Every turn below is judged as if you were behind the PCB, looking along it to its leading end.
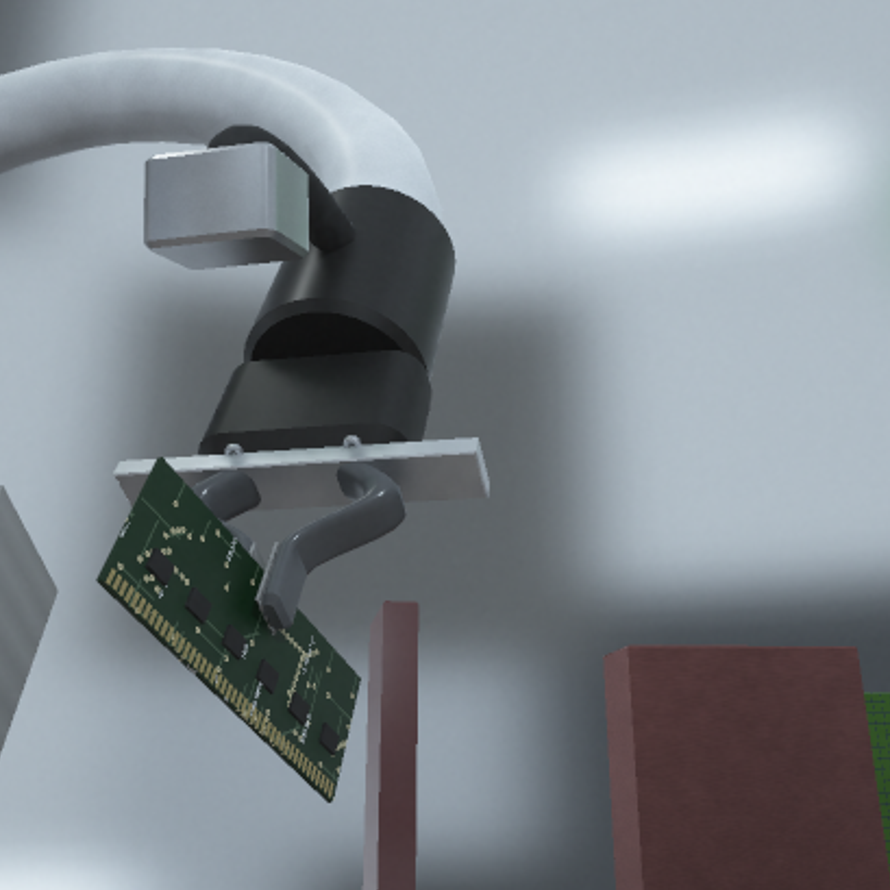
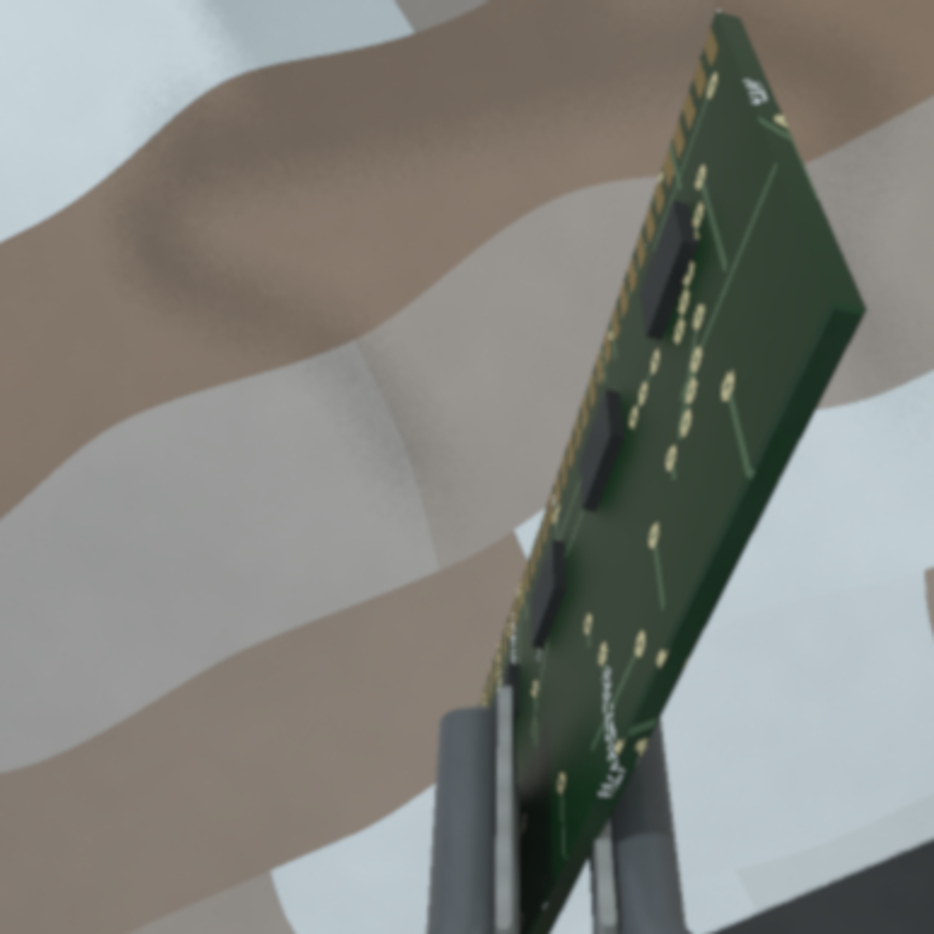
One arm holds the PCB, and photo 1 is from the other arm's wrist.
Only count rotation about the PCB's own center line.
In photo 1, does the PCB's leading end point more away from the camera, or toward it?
toward
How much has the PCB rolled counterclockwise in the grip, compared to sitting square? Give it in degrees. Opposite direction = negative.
-16
